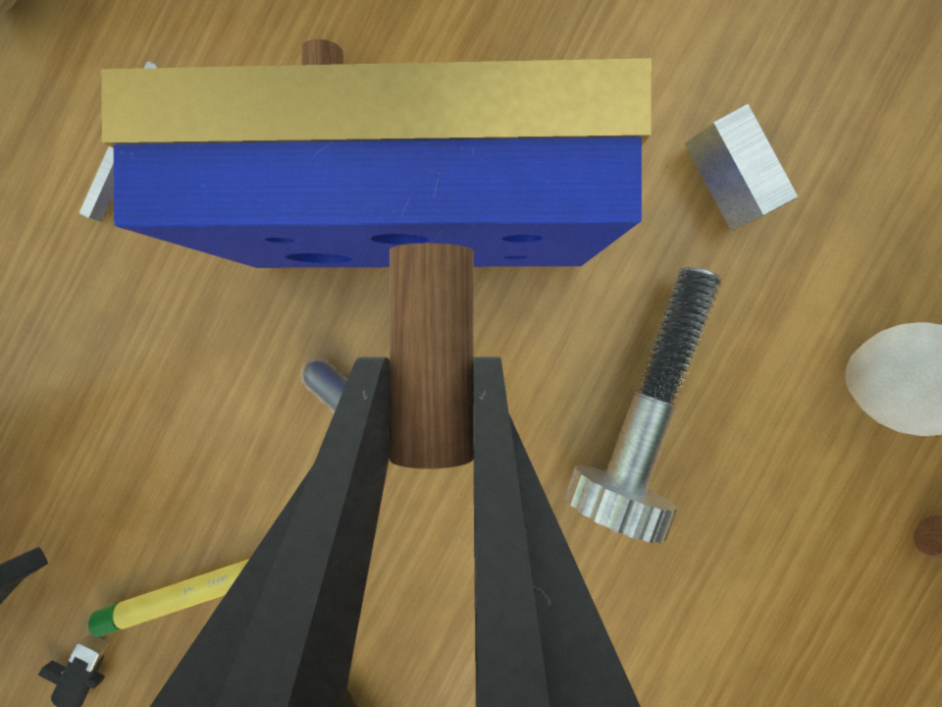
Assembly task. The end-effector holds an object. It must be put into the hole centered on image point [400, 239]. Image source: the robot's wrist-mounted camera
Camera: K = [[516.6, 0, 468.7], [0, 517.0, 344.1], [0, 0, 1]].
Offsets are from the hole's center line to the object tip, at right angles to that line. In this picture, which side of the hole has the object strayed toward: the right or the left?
It has strayed toward the right.
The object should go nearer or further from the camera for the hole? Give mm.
Further, 49.9 mm.
